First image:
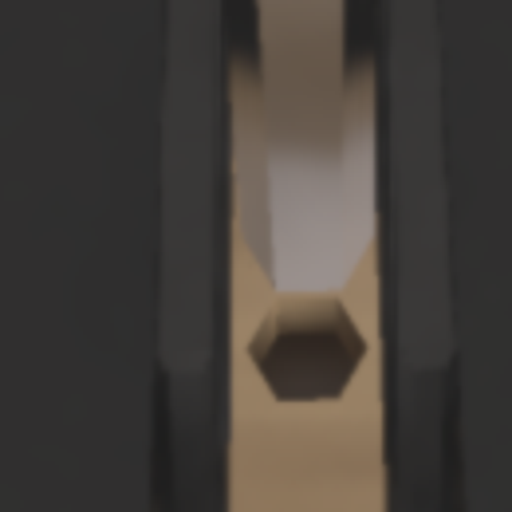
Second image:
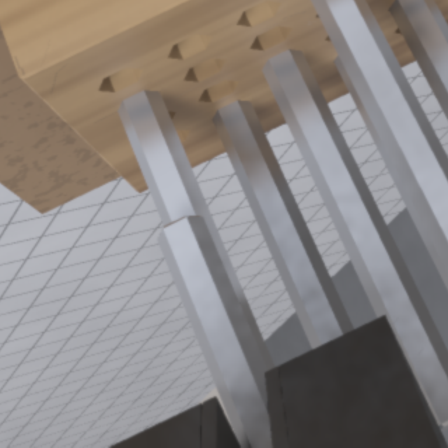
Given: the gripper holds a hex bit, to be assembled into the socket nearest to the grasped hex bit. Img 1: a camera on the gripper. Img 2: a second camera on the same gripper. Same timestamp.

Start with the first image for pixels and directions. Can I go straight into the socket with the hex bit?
Yes. It's lined up and straight, so push it straight in.
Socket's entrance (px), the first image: (307,348)
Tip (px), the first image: (308,237)
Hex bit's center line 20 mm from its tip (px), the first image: (304,109)
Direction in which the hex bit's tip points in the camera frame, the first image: [-0.02, 0.35, 0.94]
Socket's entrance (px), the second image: (120,80)
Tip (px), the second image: (178,225)
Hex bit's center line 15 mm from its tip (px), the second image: (225,337)
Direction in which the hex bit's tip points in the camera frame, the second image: [-0.38, -0.79, 0.48]
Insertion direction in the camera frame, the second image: [-0.38, -0.79, 0.48]
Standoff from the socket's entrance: 2.14 cm
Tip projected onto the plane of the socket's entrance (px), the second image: (120,80)
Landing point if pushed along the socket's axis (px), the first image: (308,348)
